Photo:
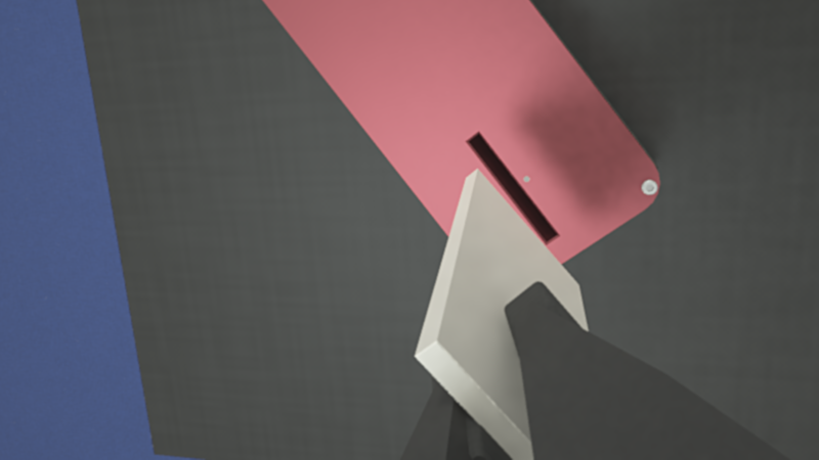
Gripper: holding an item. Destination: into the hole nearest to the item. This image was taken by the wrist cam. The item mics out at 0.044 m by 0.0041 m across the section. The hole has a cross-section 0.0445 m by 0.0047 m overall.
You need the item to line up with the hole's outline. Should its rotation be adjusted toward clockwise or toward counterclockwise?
It should be adjusted toward clockwise.

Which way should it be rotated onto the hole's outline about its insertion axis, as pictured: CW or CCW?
CW

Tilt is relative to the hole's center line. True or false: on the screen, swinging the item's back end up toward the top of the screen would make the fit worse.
False

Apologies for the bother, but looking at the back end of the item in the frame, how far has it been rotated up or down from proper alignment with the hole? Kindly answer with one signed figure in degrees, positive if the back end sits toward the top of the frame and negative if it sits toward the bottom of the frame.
-4°

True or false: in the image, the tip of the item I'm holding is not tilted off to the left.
False

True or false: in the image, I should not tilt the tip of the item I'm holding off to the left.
True

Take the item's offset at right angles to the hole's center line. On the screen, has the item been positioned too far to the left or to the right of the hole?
It has been positioned too far to the right.

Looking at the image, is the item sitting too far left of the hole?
No

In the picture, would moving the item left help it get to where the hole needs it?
Yes

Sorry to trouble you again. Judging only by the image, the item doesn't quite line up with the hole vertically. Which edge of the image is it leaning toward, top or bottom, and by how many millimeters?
Bottom, 2.1 mm
